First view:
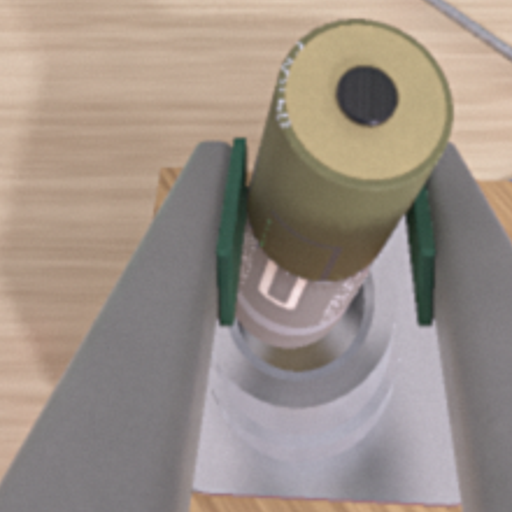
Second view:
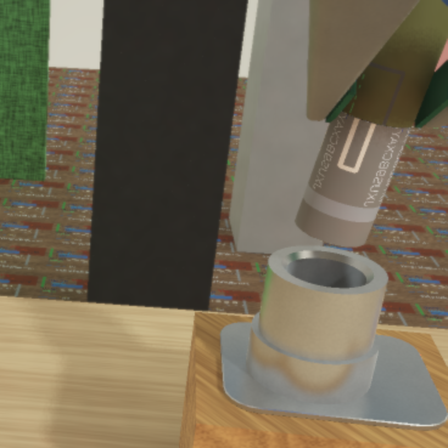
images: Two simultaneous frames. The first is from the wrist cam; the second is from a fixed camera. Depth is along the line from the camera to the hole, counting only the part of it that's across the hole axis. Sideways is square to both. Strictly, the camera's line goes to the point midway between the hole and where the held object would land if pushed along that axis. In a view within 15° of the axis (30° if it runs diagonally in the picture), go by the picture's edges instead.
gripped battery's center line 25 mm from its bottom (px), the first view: (309, 229)
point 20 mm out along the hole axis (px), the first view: (296, 257)
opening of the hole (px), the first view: (299, 295)
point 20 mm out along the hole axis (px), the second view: (339, 206)
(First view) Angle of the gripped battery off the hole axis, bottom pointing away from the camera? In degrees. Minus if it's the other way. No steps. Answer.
2
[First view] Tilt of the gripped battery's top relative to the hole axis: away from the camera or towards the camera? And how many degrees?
2° towards
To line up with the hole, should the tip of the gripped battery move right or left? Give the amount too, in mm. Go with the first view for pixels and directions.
1.7 mm right
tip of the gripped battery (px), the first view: (288, 279)
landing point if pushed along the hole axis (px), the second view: (322, 269)
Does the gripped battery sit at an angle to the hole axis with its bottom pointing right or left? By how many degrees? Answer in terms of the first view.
9° left
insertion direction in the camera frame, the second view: [-0.03, 0.90, 0.44]
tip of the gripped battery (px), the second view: (329, 231)
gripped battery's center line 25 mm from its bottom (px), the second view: (359, 152)
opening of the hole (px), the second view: (327, 268)
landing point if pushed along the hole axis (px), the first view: (290, 301)
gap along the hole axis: 12.3 mm
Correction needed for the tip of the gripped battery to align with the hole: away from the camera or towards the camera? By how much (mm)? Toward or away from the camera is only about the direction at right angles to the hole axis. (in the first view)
0.8 mm away
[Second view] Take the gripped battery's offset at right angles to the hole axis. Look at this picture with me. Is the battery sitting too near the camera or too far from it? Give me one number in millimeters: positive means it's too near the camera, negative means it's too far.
+1.4 mm
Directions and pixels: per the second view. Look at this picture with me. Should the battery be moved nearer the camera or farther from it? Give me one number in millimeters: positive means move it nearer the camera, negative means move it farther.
-1.4 mm
